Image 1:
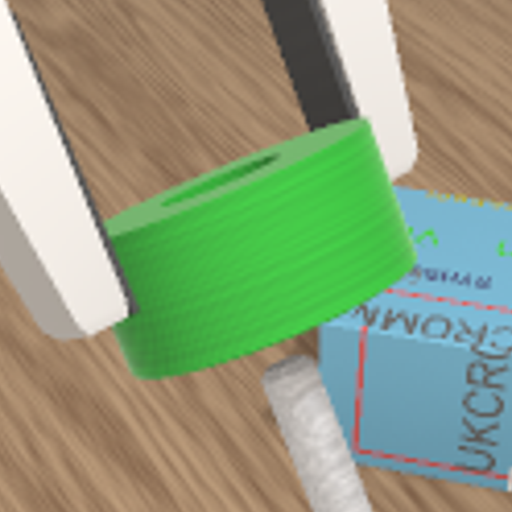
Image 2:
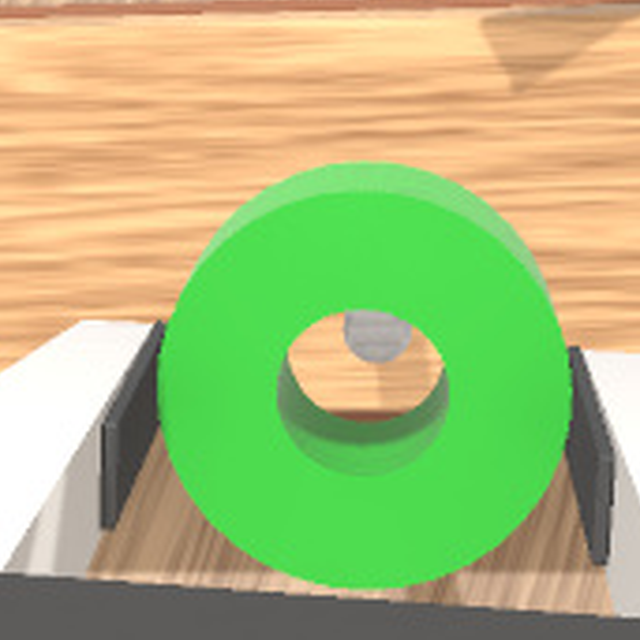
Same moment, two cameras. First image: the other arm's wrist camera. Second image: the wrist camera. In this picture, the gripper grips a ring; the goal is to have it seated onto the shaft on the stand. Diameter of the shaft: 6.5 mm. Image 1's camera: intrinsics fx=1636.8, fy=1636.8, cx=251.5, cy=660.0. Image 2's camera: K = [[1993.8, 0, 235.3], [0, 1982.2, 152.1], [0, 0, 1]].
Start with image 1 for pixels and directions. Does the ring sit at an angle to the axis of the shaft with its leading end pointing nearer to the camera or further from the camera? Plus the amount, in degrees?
0 degrees
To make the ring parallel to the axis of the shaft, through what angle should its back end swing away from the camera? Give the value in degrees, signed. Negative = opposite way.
0
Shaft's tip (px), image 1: [284, 362]
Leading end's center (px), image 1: [273, 315]
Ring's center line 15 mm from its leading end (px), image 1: [223, 188]
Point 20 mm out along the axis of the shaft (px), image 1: [218, 194]
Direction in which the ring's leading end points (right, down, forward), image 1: [0.37, 0.86, 0.35]
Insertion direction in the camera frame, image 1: [0.37, 0.86, 0.34]
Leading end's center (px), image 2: [366, 346]
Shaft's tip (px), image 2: [377, 333]
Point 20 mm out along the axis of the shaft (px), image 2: [372, 390]
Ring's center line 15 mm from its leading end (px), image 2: [362, 390]
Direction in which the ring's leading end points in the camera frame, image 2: [0.09, -0.15, 0.98]
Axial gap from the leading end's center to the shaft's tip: 5.3 mm
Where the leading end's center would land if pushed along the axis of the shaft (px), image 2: [367, 332]
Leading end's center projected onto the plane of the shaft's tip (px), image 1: [290, 359]
